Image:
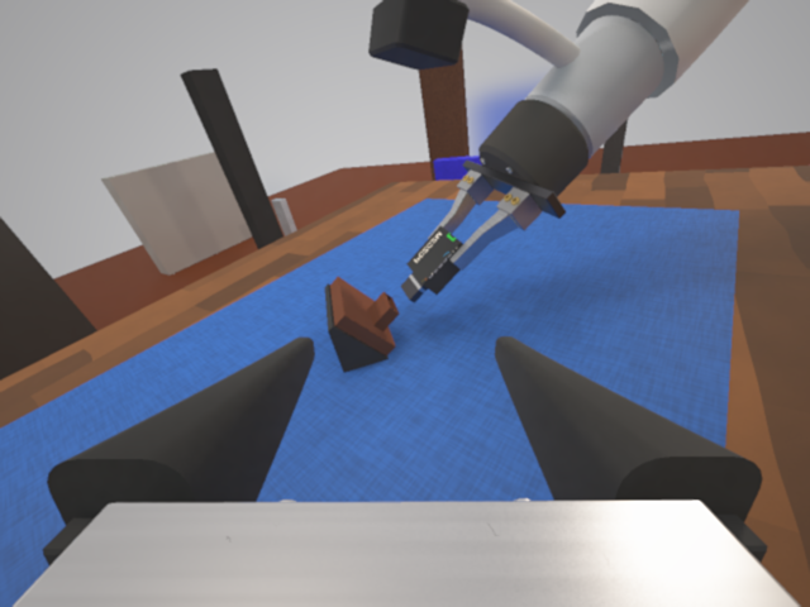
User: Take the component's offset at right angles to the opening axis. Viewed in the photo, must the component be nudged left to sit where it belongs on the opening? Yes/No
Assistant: Yes

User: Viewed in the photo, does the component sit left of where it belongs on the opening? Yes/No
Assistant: No
